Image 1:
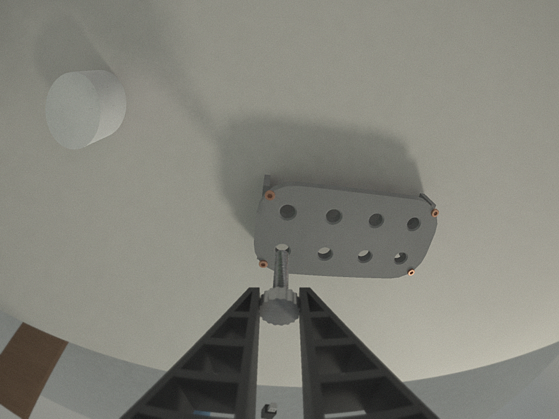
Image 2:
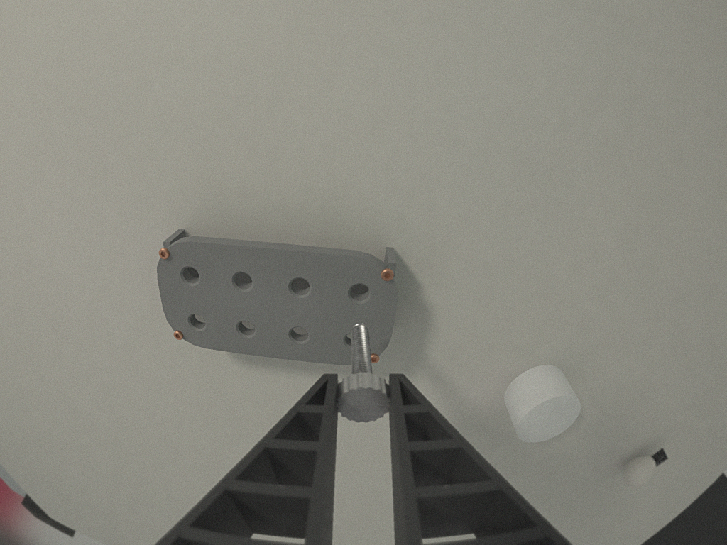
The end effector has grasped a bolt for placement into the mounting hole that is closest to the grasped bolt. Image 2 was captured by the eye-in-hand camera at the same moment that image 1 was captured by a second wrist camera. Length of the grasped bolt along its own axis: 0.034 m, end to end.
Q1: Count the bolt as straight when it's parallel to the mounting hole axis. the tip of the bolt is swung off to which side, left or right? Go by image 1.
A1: right
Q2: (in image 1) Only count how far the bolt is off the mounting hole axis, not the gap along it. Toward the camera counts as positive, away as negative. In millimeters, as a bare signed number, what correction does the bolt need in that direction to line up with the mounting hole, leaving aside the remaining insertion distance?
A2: -6.9
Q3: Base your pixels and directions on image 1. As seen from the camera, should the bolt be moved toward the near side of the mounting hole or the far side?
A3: far
